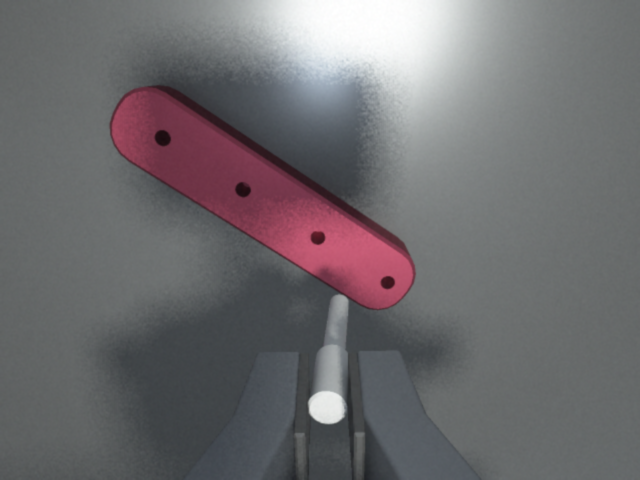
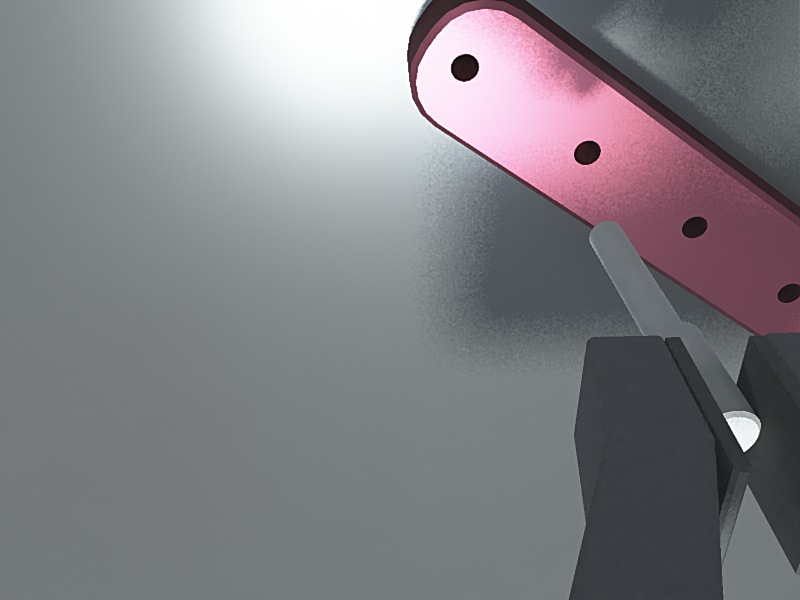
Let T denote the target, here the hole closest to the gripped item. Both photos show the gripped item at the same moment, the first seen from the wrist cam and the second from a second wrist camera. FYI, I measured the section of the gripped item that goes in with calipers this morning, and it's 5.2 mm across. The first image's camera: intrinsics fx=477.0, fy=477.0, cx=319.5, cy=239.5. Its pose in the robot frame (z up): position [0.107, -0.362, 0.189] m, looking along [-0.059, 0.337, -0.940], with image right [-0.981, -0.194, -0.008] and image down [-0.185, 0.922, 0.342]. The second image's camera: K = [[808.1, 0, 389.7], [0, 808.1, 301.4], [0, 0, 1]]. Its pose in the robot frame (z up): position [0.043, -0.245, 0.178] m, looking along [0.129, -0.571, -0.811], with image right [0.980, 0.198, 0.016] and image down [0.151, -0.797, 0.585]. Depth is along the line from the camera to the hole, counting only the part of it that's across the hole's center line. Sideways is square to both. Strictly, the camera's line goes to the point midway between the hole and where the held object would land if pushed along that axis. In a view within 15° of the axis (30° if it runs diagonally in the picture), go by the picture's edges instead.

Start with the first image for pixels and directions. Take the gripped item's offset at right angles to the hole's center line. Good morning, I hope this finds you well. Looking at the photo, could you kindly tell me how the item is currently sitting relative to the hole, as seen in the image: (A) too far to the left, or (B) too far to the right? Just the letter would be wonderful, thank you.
B

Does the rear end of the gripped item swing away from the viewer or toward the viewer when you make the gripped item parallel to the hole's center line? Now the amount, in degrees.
Away, 0.1 degrees

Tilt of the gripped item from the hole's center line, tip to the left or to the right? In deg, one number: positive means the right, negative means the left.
4.8

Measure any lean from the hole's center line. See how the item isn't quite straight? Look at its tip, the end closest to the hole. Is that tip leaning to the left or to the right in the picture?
Right

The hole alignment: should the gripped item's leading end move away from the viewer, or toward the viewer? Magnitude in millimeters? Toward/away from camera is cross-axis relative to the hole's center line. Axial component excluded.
Toward, 5.1 mm

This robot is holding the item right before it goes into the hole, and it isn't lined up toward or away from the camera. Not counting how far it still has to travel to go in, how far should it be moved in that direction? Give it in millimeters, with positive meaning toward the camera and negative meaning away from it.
+5.1 mm
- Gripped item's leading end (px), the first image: (339, 302)
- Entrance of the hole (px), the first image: (317, 237)
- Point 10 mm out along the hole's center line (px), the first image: (317, 247)
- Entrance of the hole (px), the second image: (587, 152)
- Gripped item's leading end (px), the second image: (605, 235)
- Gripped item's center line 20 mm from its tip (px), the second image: (651, 311)
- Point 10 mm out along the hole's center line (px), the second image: (598, 175)
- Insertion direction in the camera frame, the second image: [-0.02, -0.59, 0.81]
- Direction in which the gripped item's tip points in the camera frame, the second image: [-0.10, -0.58, 0.81]
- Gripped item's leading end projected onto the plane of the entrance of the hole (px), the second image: (558, 129)
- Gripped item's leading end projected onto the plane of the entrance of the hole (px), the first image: (336, 250)
